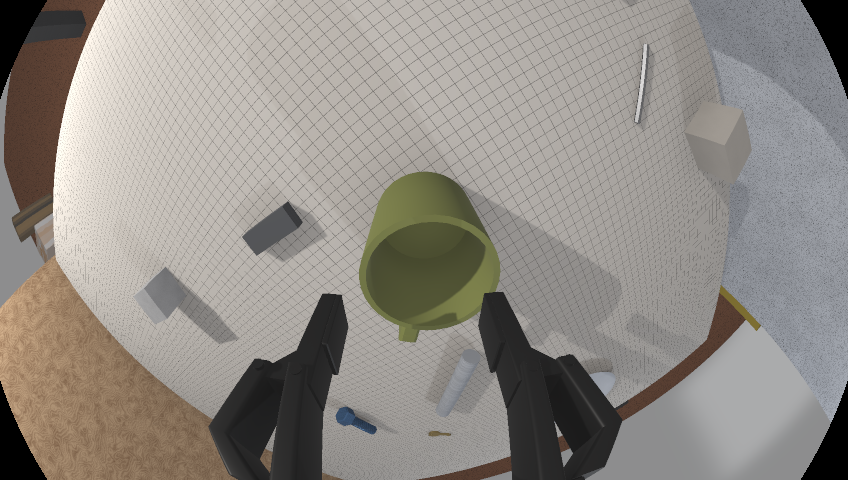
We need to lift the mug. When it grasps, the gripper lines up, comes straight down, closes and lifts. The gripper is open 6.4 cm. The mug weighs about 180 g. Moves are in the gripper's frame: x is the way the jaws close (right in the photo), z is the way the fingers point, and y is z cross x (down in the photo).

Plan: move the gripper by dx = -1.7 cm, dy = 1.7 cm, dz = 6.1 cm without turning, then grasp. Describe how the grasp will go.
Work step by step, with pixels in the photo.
Open fingertips: (341, 268) and (434, 268)
Their height above the table: 3.4 cm
Way in: a finger hits the mug at (439, 324).
Answer: A finger hits the mug on the way in.

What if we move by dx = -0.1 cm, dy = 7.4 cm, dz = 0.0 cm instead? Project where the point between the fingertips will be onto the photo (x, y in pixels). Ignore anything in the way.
(412, 393)

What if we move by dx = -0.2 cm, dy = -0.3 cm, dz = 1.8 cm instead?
(408, 283)
